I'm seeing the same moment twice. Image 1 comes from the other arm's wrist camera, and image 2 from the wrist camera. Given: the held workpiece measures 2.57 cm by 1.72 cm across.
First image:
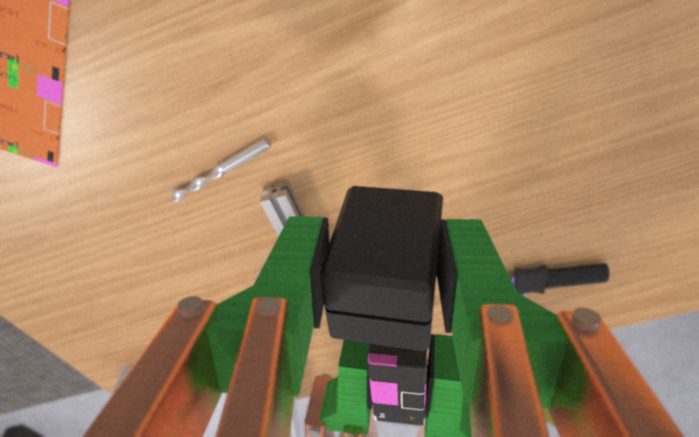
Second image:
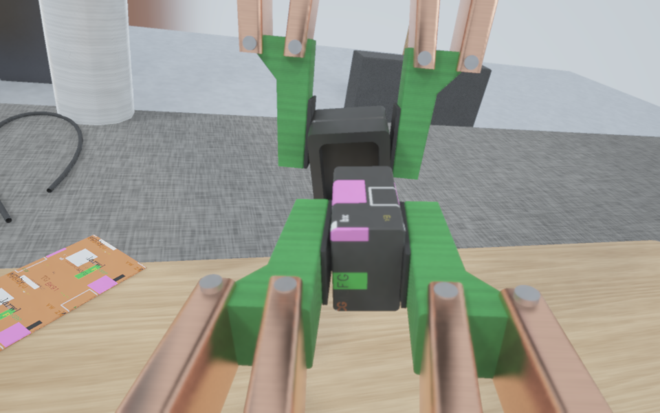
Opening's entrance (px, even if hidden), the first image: (387, 291)
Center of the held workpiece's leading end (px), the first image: (399, 329)
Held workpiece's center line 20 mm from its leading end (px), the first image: (400, 366)
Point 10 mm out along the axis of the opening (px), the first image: (387, 312)
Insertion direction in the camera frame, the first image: [-0.07, -0.74, -0.67]
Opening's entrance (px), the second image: (350, 180)
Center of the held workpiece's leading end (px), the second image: (362, 203)
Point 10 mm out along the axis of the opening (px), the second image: (350, 195)
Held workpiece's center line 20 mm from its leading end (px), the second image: (364, 239)
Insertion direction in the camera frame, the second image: [0.05, -0.53, 0.84]
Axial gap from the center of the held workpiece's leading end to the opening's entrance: 16.6 mm
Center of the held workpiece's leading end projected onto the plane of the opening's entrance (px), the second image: (361, 178)
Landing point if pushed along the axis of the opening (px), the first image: (399, 295)

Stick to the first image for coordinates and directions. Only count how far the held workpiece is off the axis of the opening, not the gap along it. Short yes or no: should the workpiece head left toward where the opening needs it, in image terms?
Yes

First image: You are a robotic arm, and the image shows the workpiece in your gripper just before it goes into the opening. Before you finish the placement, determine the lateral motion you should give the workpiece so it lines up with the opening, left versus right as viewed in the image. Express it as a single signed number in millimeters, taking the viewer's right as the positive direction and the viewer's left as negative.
-3.6 mm

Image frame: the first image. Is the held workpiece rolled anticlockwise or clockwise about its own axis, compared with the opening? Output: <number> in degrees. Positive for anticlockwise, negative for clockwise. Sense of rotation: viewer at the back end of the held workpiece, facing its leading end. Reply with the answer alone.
-3

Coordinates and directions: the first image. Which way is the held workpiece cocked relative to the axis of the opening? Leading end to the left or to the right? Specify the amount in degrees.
Left, 1°

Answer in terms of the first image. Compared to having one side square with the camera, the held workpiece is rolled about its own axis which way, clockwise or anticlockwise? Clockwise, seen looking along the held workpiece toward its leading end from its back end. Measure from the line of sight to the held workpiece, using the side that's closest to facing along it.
Anticlockwise

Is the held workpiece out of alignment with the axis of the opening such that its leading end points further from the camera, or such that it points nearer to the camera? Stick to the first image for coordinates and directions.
Further

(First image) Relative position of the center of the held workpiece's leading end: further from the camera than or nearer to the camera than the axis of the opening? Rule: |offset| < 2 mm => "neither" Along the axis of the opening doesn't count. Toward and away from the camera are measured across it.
neither

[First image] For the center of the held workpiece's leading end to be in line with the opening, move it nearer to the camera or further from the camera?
Further
